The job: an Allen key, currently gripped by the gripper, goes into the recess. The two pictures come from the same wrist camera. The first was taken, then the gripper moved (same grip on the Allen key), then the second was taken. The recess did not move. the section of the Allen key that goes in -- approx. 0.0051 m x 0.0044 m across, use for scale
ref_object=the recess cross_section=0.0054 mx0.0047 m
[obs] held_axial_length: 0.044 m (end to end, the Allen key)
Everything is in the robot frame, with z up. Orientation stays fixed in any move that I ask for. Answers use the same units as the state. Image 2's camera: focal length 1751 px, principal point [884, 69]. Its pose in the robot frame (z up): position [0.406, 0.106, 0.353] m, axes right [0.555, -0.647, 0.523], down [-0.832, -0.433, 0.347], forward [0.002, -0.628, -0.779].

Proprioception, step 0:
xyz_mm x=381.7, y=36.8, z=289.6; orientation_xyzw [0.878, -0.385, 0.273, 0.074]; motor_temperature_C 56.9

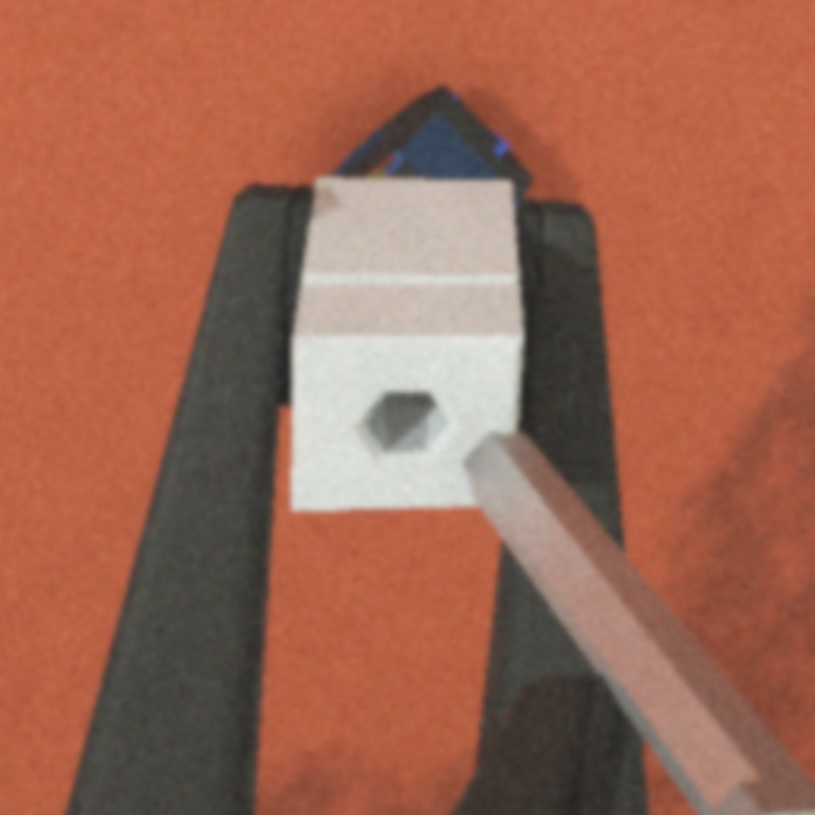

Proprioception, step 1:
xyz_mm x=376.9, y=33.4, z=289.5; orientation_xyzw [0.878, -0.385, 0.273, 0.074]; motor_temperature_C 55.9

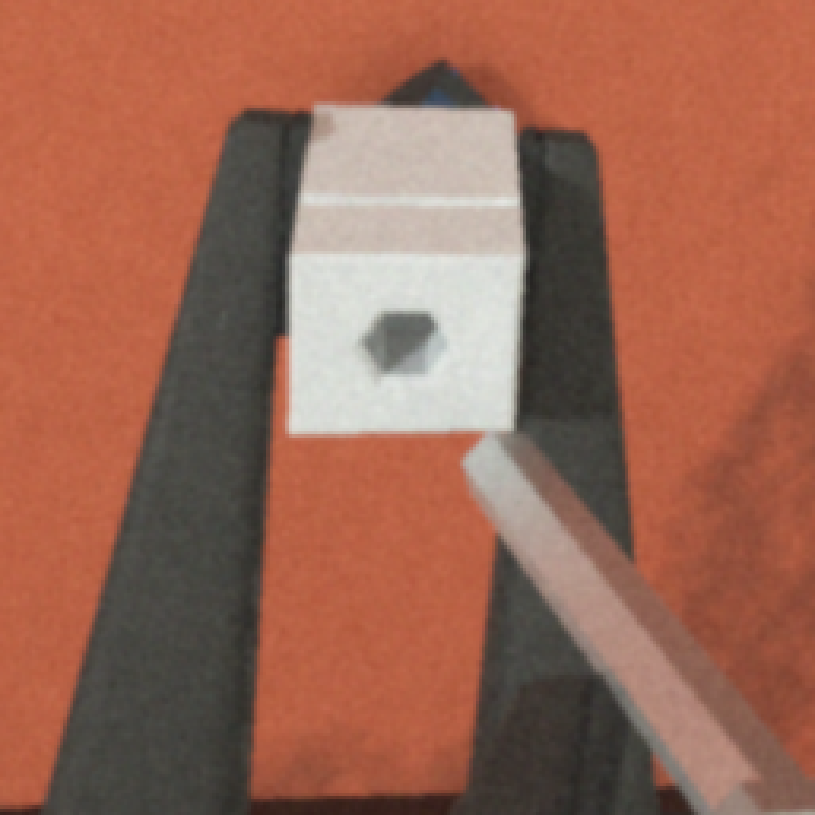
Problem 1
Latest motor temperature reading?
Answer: 55.9 C
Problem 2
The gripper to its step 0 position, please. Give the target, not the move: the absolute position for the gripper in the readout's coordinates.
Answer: x=381.7, y=36.8, z=289.6
